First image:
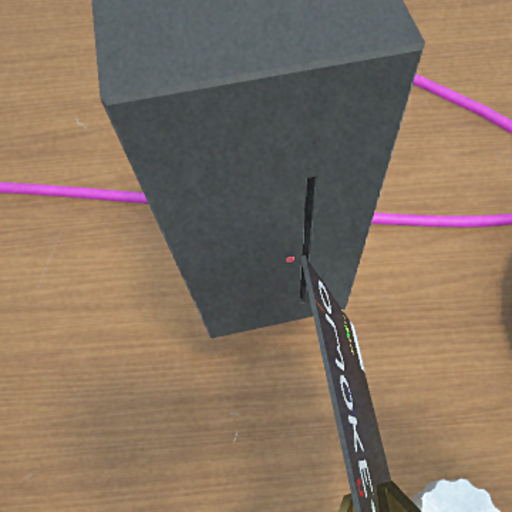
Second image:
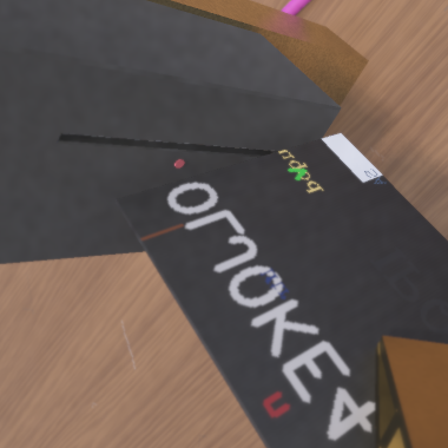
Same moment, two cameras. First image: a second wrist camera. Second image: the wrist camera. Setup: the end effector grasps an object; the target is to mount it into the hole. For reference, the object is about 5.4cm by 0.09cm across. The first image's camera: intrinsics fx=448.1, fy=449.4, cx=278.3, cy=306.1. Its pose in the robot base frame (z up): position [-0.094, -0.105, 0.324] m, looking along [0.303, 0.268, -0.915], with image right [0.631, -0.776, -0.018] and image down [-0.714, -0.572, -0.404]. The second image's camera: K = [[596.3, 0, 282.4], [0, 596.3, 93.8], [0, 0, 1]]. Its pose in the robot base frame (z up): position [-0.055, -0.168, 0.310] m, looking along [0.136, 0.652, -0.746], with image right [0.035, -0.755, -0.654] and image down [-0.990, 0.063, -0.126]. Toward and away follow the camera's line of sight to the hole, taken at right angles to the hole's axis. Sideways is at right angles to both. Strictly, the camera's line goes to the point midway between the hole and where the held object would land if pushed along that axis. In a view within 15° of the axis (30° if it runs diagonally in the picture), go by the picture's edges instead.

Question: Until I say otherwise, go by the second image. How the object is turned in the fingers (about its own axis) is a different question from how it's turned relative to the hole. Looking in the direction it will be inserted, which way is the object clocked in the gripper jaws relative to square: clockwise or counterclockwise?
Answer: Clockwise
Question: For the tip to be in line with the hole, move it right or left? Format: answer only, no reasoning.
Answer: left
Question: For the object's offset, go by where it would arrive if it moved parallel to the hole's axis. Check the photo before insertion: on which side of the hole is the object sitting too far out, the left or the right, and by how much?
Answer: The right, 6.8 mm
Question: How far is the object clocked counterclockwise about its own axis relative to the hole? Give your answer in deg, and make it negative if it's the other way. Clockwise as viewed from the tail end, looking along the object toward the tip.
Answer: 18
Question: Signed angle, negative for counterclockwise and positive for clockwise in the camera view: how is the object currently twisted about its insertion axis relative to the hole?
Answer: -18°
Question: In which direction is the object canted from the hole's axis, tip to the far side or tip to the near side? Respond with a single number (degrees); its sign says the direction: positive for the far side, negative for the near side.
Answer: -4
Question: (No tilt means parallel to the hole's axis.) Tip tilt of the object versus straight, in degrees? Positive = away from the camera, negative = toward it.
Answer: -4°
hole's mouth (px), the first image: [306, 255]
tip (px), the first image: [332, 298]
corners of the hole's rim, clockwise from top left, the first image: [307, 182], [315, 180], [305, 301], [300, 302]
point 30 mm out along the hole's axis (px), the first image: [341, 377]
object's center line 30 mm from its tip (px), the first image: [362, 425]
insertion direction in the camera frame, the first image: [-0.22, -0.89, 0.40]
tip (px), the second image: [244, 162]
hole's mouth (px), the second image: [187, 147]
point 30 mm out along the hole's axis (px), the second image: [271, 256]
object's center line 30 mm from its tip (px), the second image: [342, 281]
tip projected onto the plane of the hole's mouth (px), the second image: [219, 132]
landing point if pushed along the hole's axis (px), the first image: [322, 263]
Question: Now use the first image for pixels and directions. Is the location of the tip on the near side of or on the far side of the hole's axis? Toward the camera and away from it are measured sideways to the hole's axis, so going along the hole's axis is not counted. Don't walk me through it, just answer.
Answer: far side
